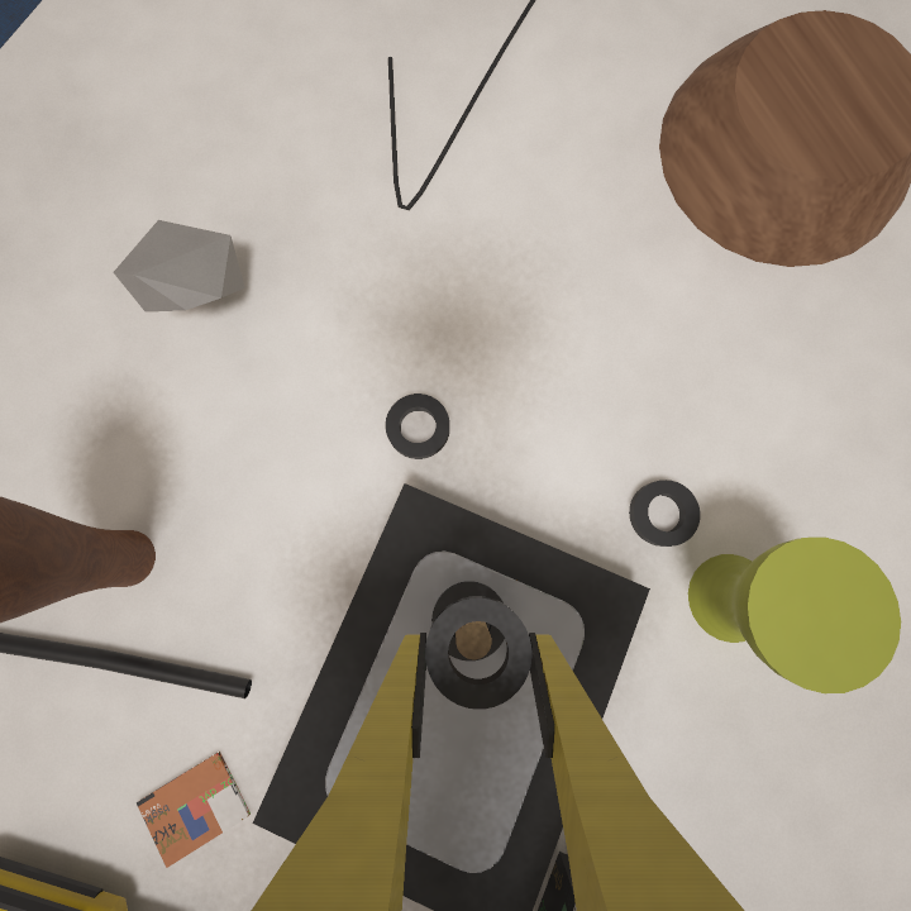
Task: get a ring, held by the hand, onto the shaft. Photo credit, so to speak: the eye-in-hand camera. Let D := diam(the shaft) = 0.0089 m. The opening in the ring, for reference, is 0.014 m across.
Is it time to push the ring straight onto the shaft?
Yes. It's lined up and straight, so guide it straight on.
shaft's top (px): [473, 641]
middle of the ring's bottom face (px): [477, 648]
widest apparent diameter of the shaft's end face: 37 px
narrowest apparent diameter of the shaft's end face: 35 px
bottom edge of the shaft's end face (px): [473, 659]
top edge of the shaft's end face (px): [473, 622]
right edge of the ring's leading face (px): [528, 648]
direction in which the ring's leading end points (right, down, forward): [0.01, 0.16, 0.99]
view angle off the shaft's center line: 9 degrees
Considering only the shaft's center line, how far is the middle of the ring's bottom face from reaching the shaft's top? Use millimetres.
Can't tell exactly when looking along the axis: about 0 to 10 mm. A side view would settle it.
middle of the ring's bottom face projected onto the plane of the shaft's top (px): [476, 644]
